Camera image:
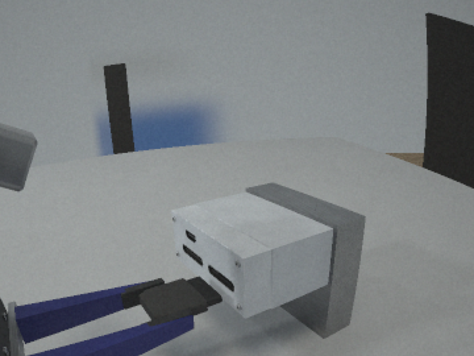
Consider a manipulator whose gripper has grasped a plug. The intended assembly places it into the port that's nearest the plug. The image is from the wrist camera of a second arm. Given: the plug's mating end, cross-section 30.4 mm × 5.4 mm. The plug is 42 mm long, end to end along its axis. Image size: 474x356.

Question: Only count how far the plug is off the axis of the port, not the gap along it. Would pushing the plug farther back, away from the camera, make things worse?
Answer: Yes

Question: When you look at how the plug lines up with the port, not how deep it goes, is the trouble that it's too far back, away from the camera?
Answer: Yes

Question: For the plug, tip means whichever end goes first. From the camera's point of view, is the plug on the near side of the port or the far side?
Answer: The far side.

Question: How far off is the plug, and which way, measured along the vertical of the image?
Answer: 4.3 mm toward the bottom
